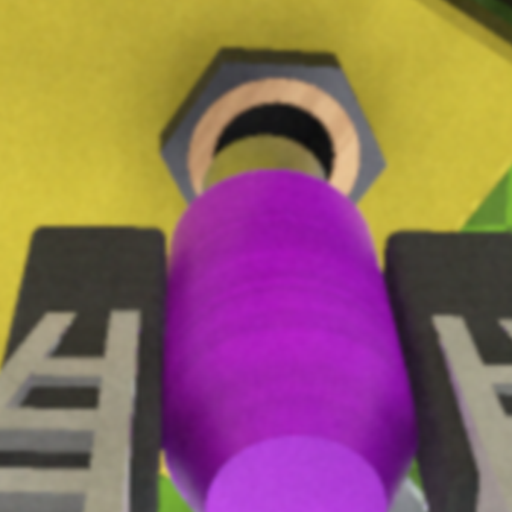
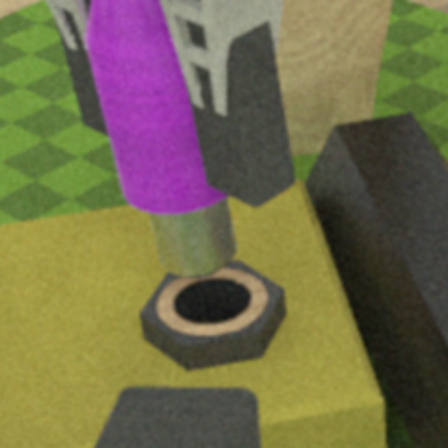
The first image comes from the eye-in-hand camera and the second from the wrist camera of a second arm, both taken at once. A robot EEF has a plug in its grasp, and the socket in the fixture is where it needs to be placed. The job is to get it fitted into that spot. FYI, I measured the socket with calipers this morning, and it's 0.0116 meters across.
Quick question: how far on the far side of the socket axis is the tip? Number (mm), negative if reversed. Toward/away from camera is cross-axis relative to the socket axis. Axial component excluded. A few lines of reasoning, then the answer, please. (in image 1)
Image 1: tip at (262, 185), socket at (273, 159)
Image 2: tip at (200, 262), socket at (212, 301)
Let g be the gap along the axis, d the offset away from image 1's camera, and s the offset to the right in image 1
s ≈ -1.5 mm
In image 1 it looks 2.0 mm out along the axis: 0.39 g + 0.92 d + 0.01 s = 2.0
In image 2 it looks 5.8 mm out along the axis: 0.8 g - 0.46 d - 0.38 s = 5.8
Solving: g = 6.3 mm, d = -0.5 mm
Answer: -0.5
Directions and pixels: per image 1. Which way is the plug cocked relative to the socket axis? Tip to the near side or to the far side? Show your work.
If it were straight, the plug would be seen about 24° from end-on
It's seen about 26° from end-on
Its tail end leans 26 - 24 = 2° to the far side, so its tip points to the near side
Answer: Near side
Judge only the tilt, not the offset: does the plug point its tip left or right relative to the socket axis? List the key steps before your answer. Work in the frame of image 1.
Tip at (262, 185)
30 mm back along its center line: (282, 375)
If it were straight, that would be at (301, 358)
The difference has a component of 22.5 px left
At about 14.51 px/mm, that's 22.5 / 14.51 = 1.6 mm
Its tail end leans asin(1.6 / 30) = 3° that way, so its tip points right
Answer: Right
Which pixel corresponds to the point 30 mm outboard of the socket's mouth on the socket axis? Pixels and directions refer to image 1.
(313, 314)
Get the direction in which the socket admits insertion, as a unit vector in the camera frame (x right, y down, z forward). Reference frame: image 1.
[-0.01, -0.36, 0.93]
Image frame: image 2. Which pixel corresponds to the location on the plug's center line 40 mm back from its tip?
(145, 7)
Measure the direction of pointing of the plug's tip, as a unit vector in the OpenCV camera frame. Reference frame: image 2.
[0.08, 0.79, 0.61]
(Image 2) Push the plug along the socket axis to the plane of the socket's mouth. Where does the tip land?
(205, 296)
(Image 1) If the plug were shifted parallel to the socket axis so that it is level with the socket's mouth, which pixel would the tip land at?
(257, 159)
